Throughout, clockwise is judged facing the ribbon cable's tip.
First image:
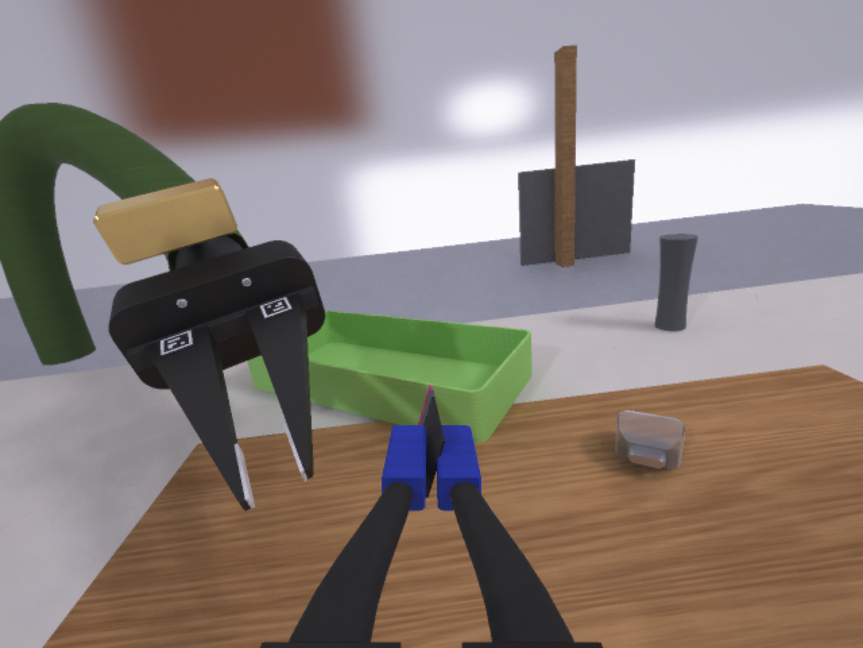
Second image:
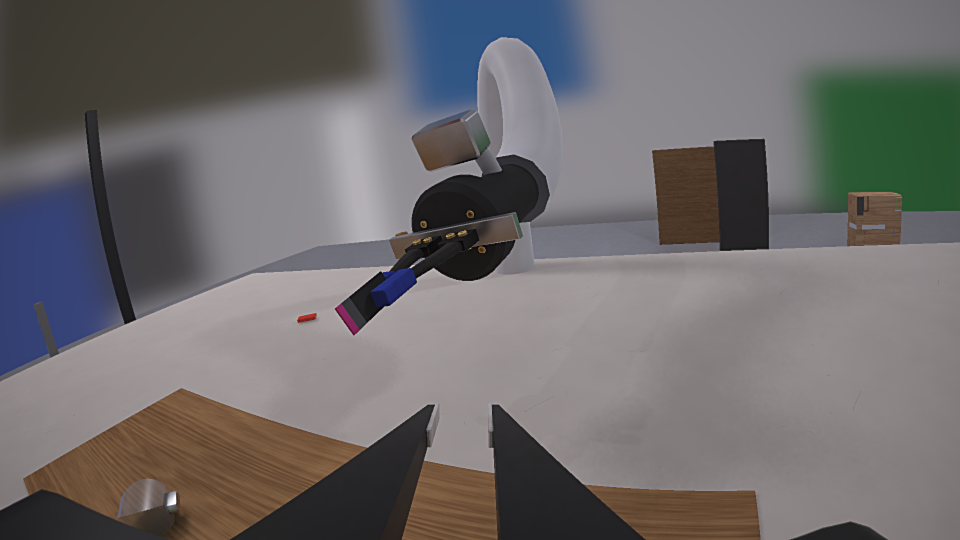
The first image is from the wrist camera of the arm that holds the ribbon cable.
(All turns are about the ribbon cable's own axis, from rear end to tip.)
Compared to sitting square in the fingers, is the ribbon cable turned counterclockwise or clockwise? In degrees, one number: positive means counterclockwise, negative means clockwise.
16
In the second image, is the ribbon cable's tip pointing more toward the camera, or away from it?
Toward
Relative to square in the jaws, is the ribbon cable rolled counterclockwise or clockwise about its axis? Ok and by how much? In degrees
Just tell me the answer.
Counterclockwise, 16°
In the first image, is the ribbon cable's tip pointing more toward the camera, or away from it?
Away
